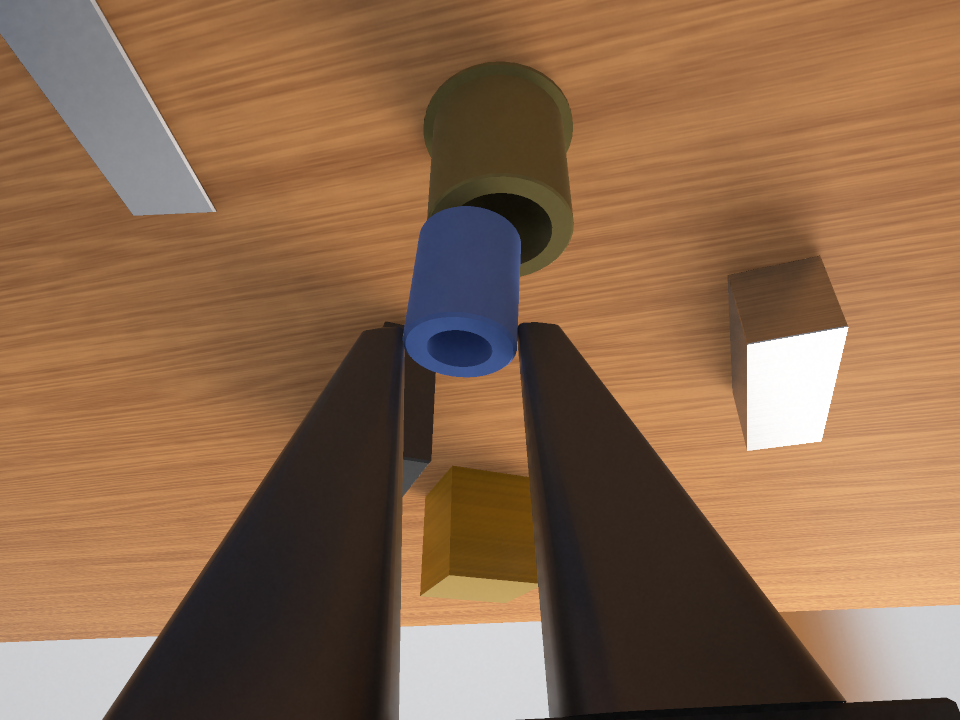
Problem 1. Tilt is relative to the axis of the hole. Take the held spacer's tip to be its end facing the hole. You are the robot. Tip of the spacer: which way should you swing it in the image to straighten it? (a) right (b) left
b

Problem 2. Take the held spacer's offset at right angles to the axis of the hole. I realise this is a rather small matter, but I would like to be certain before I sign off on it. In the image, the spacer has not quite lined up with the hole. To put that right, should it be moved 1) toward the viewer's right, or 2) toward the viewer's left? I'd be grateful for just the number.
1

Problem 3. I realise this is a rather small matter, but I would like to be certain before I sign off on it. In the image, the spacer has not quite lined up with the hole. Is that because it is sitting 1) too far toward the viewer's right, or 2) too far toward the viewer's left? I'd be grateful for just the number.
2
